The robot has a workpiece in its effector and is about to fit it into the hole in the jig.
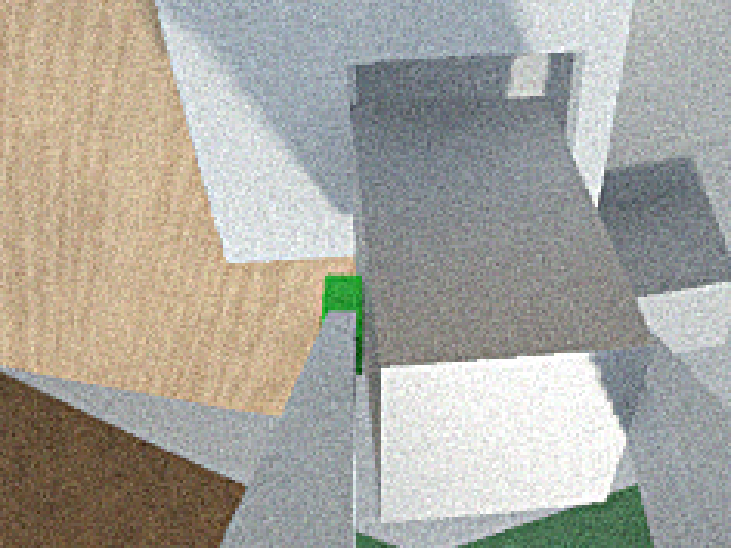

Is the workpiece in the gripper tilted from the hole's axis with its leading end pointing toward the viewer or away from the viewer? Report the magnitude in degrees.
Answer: away, 9.9°

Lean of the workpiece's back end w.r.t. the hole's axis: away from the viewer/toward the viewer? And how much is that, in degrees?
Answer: toward, 9.9°

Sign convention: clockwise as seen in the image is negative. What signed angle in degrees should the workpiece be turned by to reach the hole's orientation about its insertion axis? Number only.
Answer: 3.4

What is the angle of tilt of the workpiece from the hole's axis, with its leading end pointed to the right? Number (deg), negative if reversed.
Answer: -4.0

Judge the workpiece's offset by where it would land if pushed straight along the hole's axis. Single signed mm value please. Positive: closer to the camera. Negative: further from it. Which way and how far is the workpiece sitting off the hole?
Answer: -6

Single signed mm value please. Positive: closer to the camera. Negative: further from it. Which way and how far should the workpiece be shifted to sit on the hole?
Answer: 6

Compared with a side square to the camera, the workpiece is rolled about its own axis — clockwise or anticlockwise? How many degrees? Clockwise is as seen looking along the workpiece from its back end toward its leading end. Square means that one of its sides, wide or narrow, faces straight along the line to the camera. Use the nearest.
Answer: clockwise, 13.6°

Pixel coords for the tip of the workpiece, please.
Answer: [445, 179]

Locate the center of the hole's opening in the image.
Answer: [465, 143]

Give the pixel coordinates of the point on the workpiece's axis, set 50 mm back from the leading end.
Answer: [481, 329]

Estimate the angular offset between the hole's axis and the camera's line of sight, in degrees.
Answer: 44.3°

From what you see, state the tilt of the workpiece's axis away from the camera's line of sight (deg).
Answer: 36.6°

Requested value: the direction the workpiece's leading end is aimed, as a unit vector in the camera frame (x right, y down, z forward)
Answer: [-0.07, -0.61, 0.79]

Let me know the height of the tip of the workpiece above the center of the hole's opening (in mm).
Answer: 5 mm

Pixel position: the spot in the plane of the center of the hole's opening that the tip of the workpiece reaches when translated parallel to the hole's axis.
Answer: [443, 164]

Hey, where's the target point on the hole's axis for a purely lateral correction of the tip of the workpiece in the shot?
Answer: [468, 158]
